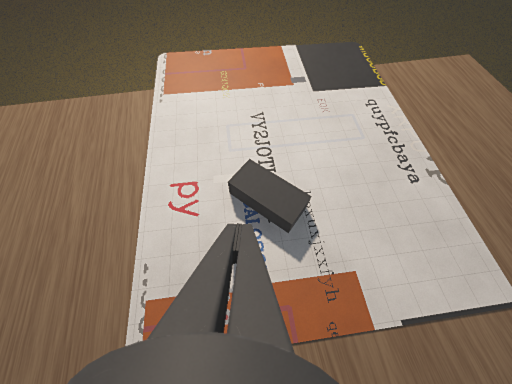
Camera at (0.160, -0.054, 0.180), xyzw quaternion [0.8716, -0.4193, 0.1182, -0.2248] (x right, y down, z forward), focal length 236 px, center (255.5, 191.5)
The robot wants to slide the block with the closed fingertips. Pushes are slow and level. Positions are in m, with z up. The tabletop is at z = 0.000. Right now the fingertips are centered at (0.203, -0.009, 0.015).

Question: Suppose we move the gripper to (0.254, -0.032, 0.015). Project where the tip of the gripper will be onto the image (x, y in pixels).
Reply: (303, 198)

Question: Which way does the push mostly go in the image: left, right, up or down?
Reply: right

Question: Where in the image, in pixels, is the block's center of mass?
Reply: (268, 194)

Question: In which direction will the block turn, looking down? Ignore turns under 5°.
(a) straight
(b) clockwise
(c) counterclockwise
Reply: c
